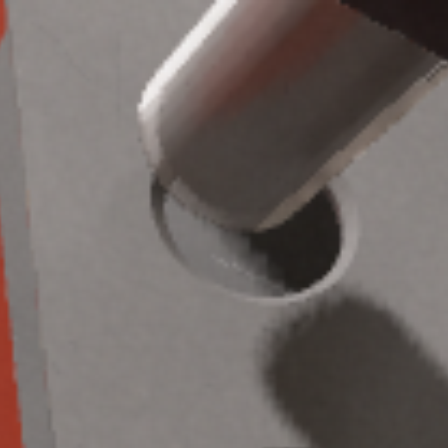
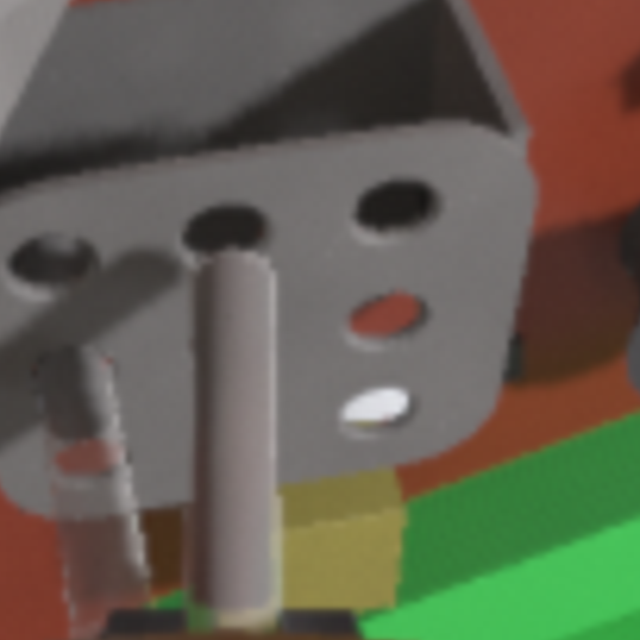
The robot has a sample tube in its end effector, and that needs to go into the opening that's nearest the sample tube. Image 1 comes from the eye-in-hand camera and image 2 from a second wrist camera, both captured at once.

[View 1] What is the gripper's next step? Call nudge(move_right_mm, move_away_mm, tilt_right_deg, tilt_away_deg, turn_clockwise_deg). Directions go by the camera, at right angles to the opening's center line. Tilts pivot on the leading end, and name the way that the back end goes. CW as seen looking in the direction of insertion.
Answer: nudge(2.8, 1.2, -15, 8, 0)
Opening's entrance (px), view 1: (256, 210)
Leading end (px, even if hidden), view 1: (223, 147)
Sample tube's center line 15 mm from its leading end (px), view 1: (300, 68)
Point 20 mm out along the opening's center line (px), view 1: (285, 50)
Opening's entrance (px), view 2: (224, 238)
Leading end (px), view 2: (232, 268)
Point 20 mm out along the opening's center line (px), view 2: (251, 339)
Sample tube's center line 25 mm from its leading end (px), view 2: (232, 428)
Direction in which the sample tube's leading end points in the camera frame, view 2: [0.00, -0.97, 0.24]
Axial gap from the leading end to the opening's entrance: 8.9 mm
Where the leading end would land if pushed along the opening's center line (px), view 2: (220, 224)
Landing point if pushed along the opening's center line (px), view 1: (213, 214)
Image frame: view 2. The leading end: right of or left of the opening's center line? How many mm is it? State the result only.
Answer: Left, 0.1 mm
